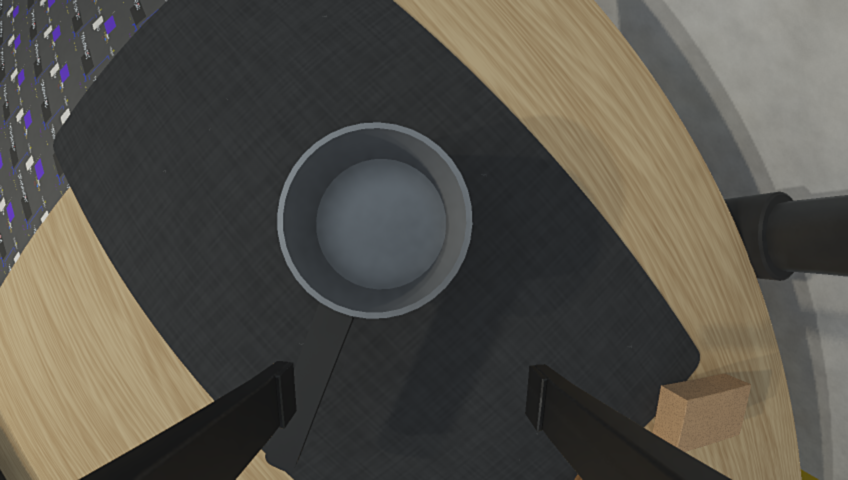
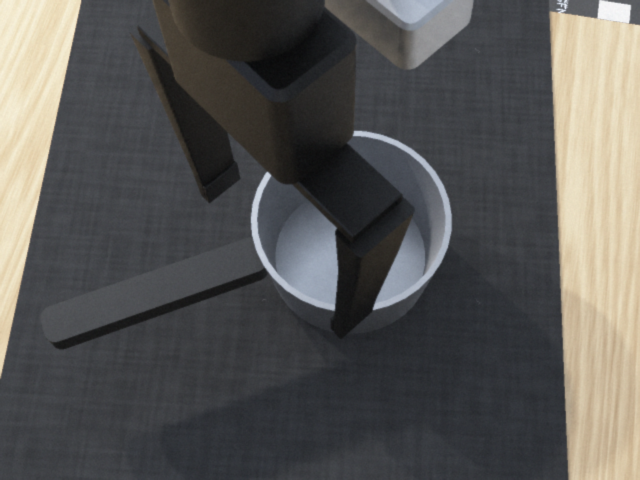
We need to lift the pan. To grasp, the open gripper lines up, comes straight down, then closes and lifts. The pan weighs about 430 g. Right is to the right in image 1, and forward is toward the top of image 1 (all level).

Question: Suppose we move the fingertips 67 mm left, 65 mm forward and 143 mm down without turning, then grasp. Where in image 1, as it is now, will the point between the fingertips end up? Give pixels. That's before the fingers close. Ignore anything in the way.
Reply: (316, 224)

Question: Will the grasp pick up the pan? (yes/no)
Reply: yes

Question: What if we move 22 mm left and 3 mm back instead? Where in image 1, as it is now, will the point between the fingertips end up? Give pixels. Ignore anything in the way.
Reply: (350, 400)
